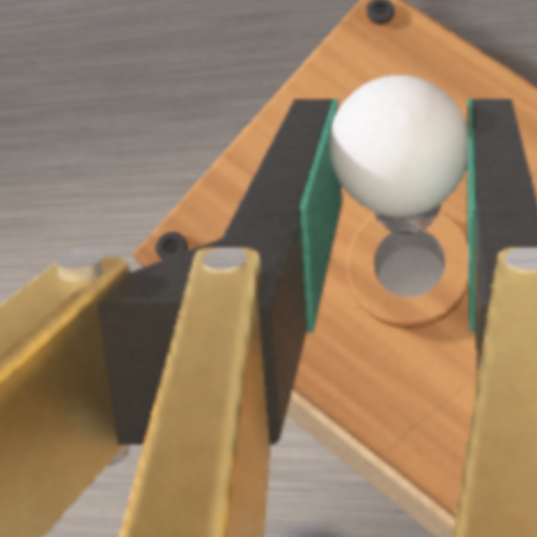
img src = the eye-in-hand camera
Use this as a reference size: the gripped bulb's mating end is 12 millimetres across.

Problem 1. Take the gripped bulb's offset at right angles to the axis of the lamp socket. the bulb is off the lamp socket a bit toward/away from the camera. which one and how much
away, 5.9 mm
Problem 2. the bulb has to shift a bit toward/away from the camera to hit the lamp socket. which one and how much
toward, 5.9 mm
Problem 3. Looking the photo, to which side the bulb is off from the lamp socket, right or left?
Right
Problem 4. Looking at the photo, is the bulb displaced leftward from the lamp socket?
No
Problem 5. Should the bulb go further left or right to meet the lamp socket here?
left
